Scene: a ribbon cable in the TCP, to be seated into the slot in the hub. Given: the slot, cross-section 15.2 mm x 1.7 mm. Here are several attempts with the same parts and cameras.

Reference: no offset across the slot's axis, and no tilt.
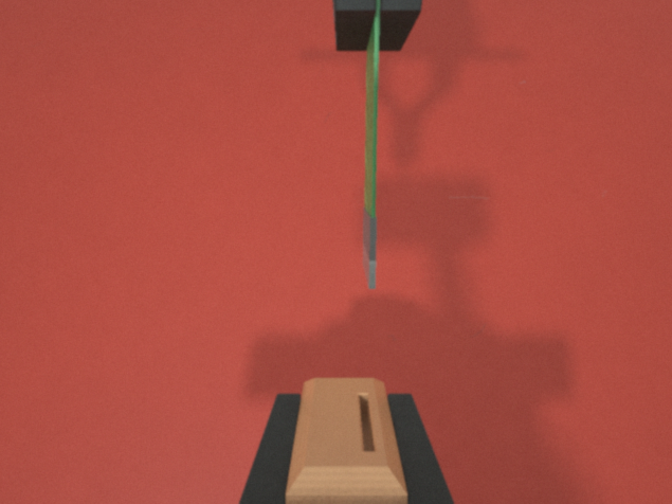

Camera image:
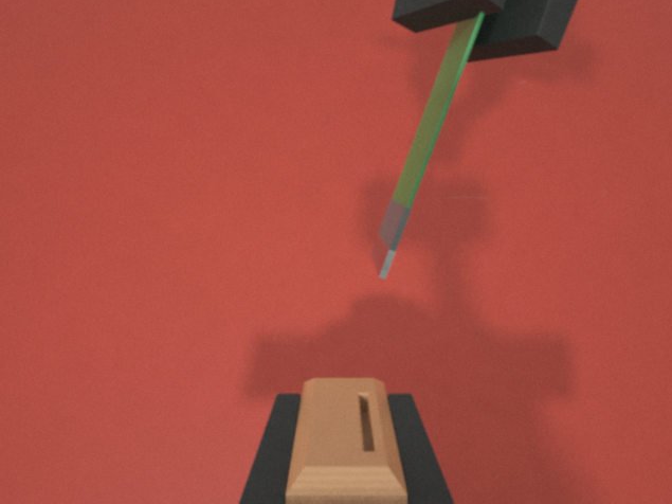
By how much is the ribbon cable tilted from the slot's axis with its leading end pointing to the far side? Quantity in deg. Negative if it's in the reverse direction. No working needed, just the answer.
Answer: -2.1
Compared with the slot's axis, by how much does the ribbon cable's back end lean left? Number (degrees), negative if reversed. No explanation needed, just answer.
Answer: -18.9
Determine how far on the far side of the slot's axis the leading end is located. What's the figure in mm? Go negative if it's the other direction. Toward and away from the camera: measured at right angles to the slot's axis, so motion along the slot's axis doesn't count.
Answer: -1.1
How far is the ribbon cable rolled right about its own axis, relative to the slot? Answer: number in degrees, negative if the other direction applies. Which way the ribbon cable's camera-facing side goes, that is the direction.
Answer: 0.1
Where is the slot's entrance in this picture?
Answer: (366, 418)
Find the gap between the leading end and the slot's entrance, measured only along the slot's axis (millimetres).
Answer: 27.2 mm

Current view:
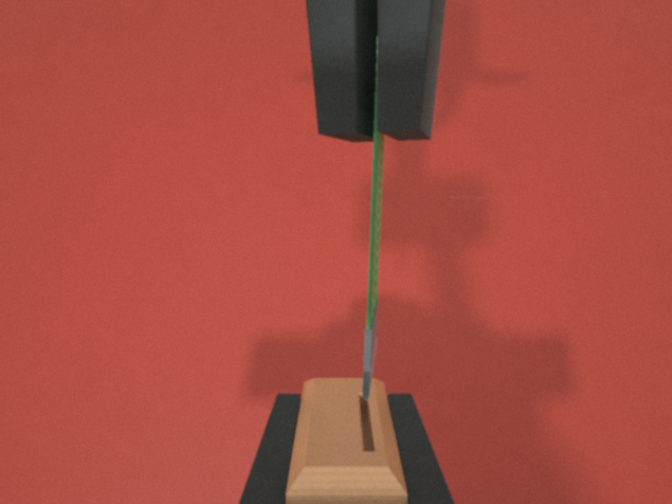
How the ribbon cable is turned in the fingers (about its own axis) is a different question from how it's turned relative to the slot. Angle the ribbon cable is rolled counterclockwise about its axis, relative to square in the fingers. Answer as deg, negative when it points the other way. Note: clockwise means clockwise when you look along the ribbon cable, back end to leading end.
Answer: 8.0
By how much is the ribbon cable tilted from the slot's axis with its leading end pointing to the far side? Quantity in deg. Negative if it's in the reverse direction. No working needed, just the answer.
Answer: 0.1
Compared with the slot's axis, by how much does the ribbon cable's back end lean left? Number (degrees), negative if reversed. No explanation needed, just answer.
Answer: -1.2
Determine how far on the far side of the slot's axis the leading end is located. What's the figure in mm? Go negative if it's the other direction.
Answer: -4.5
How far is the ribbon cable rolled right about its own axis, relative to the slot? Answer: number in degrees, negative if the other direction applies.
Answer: -9.4
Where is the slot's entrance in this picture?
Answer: (366, 418)
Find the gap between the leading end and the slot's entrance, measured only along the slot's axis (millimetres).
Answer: 11.3 mm

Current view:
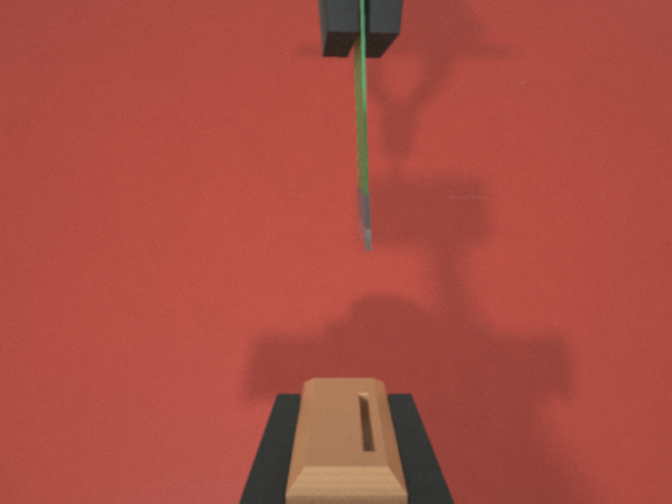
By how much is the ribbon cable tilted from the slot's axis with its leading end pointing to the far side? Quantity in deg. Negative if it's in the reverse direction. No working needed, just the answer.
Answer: 5.1
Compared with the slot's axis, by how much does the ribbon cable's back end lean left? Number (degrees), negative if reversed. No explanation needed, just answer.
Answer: 2.3
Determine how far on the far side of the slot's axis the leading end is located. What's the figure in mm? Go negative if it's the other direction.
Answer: 16.6
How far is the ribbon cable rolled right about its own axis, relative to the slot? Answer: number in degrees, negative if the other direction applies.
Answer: 2.3
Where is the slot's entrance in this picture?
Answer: (366, 418)
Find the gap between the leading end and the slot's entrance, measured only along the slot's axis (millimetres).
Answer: 27.9 mm

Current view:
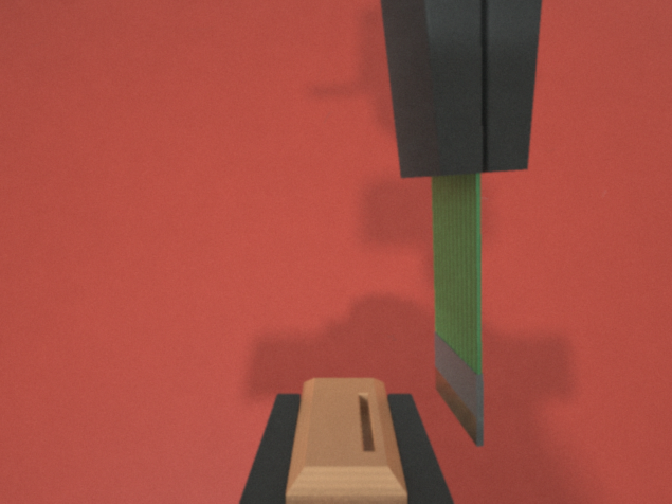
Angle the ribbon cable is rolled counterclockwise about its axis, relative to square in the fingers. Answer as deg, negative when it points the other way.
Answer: 0.0
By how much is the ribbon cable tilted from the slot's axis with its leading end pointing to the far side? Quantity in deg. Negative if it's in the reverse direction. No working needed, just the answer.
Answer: -1.0
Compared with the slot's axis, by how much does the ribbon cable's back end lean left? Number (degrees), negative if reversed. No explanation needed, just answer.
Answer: 4.2
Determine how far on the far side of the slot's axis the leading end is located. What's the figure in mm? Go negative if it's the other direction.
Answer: -5.4
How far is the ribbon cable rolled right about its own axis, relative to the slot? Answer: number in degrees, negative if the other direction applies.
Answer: 7.0
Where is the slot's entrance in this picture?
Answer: (366, 418)
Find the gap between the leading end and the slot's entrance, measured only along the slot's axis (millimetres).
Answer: 6.5 mm
